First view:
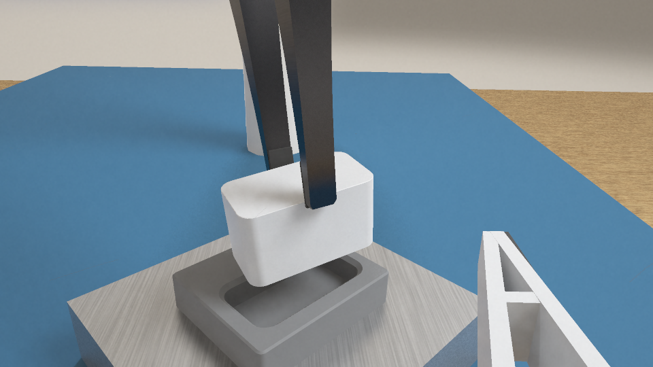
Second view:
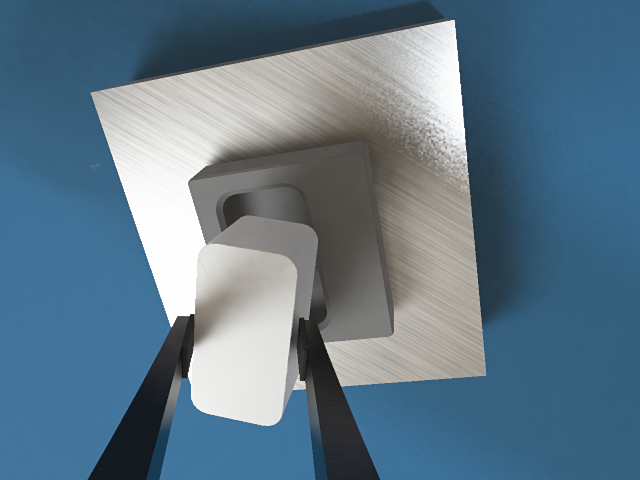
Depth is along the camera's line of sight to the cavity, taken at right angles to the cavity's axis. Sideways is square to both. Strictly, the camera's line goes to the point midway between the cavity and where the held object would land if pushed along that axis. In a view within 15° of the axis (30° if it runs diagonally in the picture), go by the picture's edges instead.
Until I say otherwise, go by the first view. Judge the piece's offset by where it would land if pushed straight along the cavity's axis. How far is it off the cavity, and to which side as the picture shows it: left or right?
4.1 mm to the right
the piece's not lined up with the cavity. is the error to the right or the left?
to the right
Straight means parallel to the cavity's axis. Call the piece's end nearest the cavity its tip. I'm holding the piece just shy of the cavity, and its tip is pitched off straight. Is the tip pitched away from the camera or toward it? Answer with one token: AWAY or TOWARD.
AWAY
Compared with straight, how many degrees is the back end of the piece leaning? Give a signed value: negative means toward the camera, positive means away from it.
-5.7°
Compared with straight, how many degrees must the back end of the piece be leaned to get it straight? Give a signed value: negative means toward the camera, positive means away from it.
+5.7°
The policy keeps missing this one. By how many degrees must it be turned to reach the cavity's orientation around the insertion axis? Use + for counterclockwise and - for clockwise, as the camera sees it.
16.7°
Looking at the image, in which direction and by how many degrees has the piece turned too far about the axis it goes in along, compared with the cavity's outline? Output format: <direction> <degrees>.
clockwise 16.7
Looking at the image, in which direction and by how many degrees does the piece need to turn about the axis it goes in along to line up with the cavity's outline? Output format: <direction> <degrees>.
counterclockwise 16.7
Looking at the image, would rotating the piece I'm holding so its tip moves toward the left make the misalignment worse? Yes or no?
No
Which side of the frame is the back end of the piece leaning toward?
Left
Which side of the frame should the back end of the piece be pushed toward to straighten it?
Right
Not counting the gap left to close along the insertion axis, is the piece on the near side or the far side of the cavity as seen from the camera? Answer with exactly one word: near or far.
far
